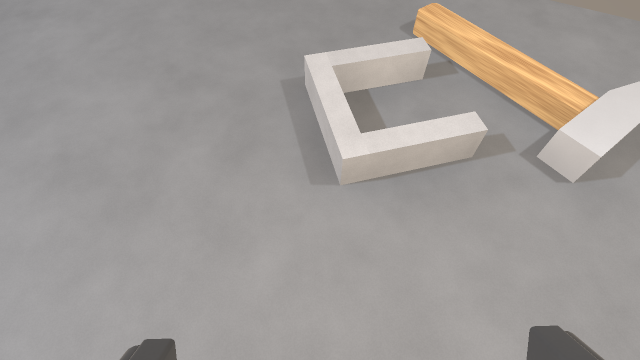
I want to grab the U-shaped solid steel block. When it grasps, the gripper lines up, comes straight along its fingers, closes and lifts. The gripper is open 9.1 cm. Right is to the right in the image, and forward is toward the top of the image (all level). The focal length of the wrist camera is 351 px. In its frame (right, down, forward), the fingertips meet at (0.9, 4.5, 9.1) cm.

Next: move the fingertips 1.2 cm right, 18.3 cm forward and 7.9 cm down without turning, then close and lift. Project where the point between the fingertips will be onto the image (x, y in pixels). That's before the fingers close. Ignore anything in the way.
(347, 97)

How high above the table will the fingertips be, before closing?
1.1 cm

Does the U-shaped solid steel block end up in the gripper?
Yes

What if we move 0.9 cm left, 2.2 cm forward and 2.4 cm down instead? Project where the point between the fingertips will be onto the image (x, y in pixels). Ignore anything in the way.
(319, 294)
